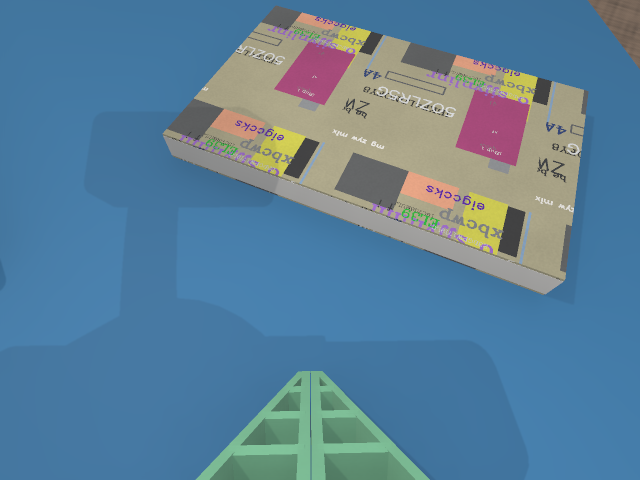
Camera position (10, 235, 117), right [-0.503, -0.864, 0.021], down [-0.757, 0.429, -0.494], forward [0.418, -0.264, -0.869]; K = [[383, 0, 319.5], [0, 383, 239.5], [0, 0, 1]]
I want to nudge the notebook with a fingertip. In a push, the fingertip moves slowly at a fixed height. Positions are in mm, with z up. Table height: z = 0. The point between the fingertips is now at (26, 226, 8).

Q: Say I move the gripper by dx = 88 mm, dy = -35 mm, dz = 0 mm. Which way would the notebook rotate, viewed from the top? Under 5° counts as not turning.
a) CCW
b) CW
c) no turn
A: b
